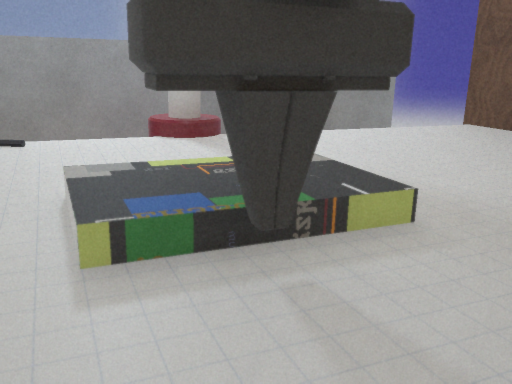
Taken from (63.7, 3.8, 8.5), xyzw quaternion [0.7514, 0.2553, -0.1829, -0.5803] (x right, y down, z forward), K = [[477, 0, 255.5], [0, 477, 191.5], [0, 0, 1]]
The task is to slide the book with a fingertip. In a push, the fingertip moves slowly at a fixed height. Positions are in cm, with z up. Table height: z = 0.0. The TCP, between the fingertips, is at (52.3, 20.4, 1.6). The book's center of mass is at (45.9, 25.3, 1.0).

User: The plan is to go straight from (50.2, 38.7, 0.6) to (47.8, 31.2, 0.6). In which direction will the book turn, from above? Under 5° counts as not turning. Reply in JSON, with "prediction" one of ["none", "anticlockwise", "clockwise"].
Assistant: {"prediction": "none"}
